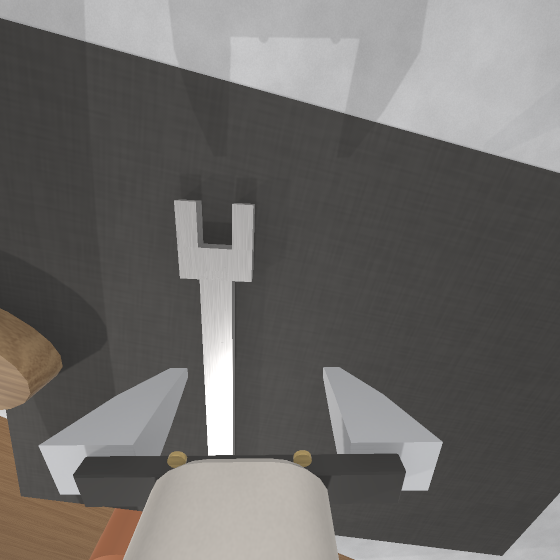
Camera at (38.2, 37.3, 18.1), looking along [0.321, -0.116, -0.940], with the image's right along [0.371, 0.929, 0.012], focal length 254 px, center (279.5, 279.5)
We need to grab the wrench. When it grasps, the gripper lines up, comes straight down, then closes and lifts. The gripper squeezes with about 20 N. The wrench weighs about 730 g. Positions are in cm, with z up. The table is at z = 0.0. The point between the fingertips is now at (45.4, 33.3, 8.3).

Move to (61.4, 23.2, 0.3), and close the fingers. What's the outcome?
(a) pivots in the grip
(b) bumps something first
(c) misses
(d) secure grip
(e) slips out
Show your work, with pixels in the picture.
Open fingertips: (202, 468) and (265, 467)
Their height above the table: 0.3 cm
Way in: clear.
The fingers overlap it by 1.0 cm from their tips.
Width at the pads: 2.2 cm
Once gripped, the pads press on it head-on.
Weight: about 730 g
Center of mass: (219, 358), 13.6 cm horizontally from the middle of where it's gripped
That's more twist than the pads can resist.
Answer: a
